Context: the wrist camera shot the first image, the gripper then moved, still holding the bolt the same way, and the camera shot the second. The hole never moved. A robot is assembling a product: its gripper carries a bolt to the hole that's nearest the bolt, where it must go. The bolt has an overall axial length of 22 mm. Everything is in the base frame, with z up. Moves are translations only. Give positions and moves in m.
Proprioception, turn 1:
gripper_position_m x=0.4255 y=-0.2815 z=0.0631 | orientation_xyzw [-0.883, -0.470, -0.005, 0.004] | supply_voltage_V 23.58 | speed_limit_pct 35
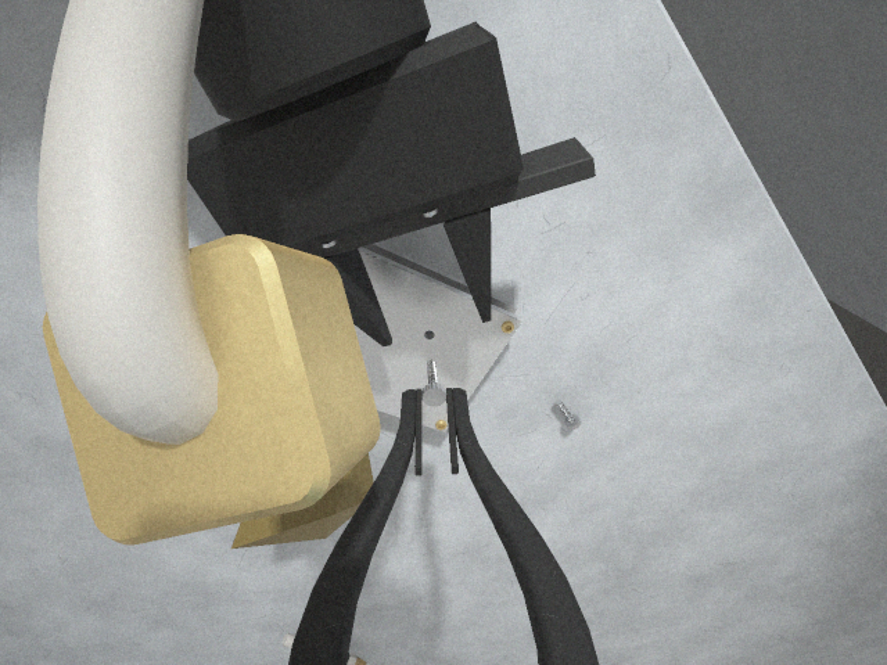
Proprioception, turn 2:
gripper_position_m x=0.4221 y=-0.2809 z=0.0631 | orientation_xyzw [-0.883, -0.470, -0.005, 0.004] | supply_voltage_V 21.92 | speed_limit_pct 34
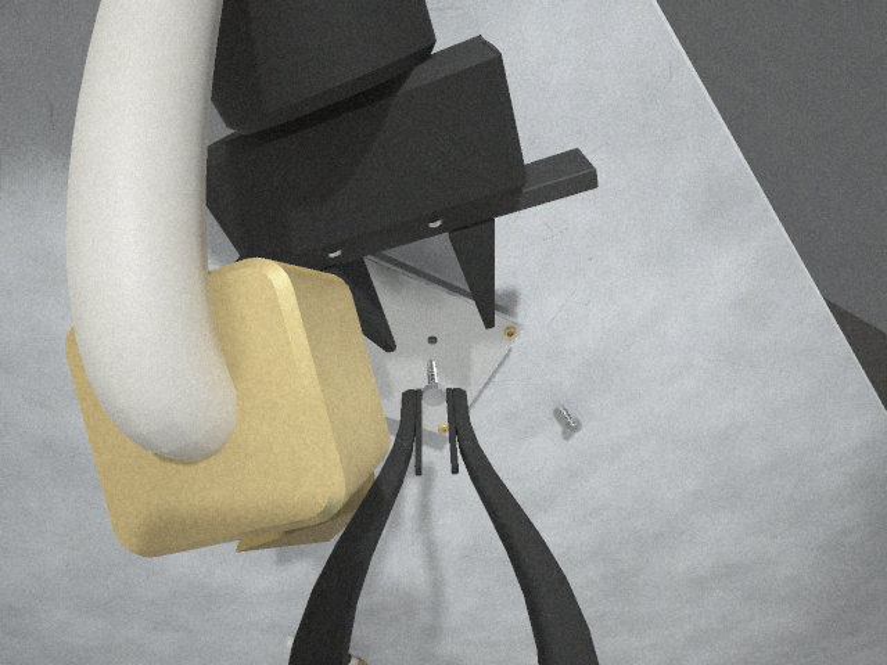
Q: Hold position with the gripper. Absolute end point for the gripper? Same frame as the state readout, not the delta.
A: x=0.4221 y=-0.2809 z=0.0631

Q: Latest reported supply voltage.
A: 21.92 V

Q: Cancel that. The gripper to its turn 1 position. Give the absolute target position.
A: x=0.4255 y=-0.2815 z=0.0631
